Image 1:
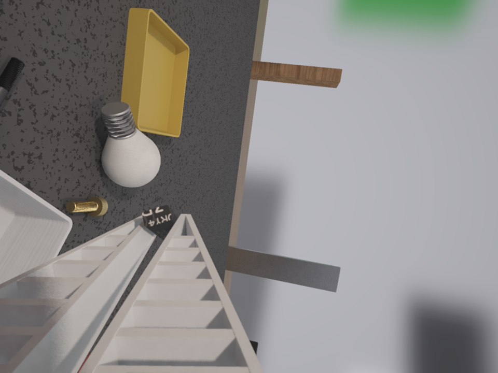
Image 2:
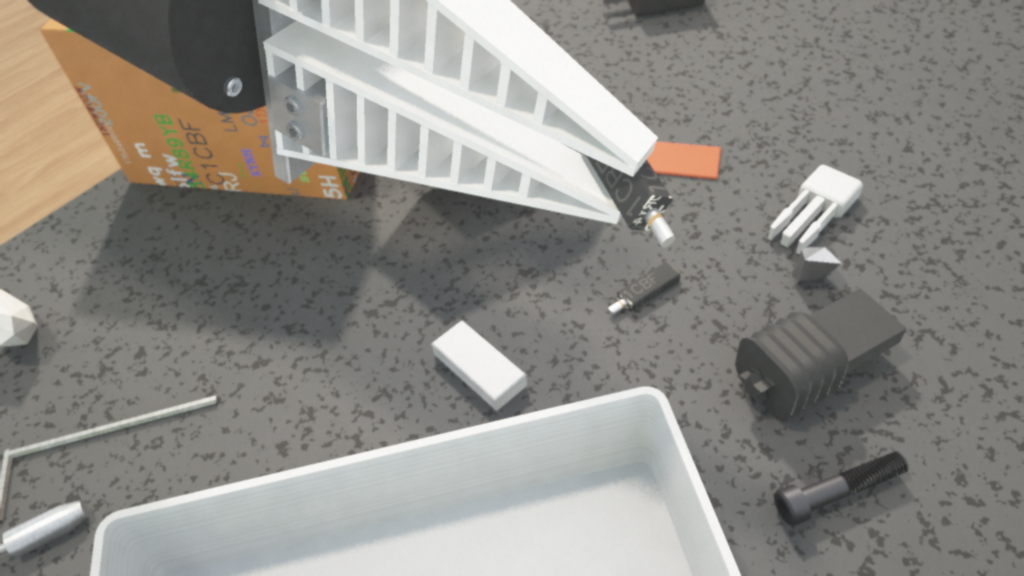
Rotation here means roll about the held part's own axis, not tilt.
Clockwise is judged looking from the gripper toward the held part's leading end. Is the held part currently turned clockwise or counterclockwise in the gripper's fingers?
Counterclockwise
